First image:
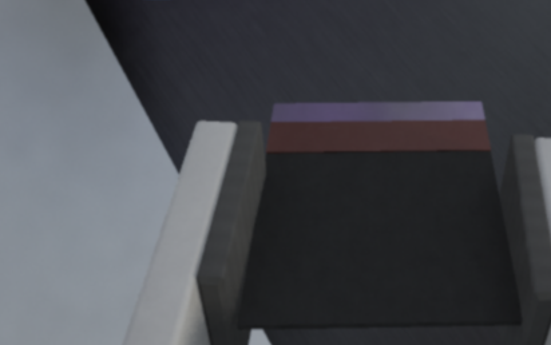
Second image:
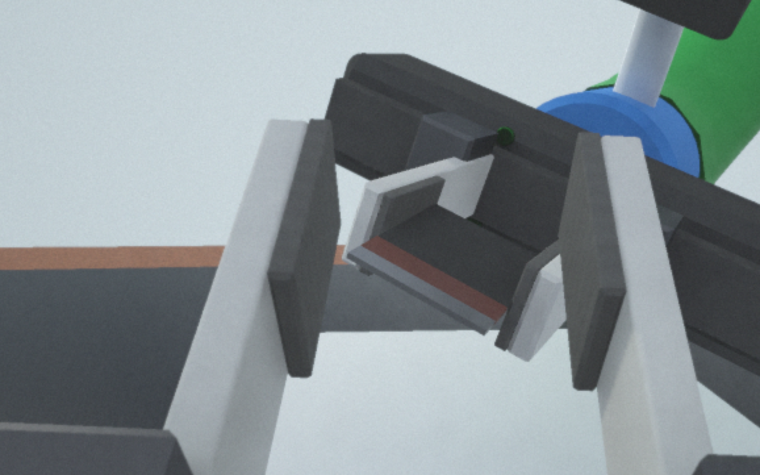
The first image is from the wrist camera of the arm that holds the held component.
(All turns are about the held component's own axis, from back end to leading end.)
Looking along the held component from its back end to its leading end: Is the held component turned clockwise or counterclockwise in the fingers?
Counterclockwise

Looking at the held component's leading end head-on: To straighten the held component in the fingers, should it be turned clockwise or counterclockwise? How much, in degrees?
Counterclockwise, 2 degrees

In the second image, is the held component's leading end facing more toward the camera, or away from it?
Toward

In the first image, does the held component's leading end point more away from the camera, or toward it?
Away

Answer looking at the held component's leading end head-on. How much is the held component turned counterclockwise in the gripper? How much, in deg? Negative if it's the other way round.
-2
